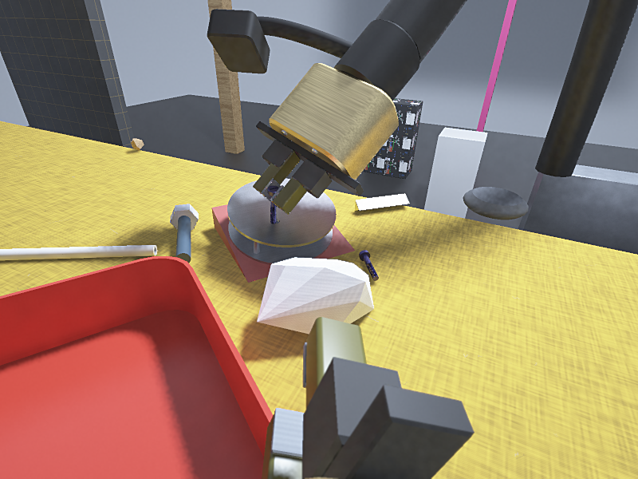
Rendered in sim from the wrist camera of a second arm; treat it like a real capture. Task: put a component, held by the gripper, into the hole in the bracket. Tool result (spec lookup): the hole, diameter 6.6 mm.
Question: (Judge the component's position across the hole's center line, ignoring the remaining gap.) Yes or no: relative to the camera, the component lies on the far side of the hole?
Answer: No

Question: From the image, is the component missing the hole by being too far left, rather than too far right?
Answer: Yes
